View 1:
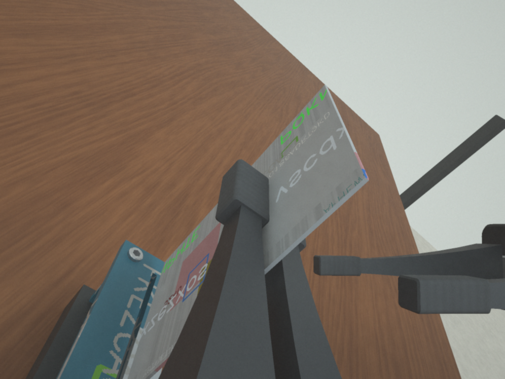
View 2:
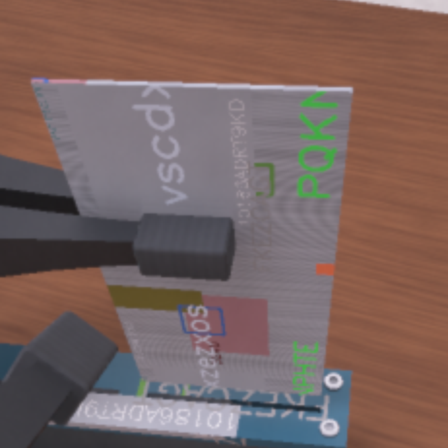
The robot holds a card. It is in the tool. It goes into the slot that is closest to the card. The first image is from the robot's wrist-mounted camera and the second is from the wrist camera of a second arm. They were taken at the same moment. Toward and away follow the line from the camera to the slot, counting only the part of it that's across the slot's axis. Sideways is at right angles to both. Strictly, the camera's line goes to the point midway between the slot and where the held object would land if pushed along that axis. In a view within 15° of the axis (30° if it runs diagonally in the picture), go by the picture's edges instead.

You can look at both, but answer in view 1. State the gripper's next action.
It's lined up and straight, so guide it straight in.
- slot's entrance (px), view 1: (134, 333)
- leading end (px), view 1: (147, 319)
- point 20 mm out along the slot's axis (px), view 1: (168, 299)
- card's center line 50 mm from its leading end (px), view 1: (244, 220)
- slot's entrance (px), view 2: (232, 402)
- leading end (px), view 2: (230, 387)
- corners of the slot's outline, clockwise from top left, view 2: (148, 392), (320, 407), (319, 412), (147, 397)
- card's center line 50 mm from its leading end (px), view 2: (211, 256)
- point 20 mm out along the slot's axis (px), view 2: (226, 363)
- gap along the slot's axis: 7.9 mm
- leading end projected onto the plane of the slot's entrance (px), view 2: (232, 402)
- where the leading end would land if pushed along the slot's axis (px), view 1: (134, 332)
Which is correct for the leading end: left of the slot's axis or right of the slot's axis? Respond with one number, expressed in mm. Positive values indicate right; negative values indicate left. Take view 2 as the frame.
0.1
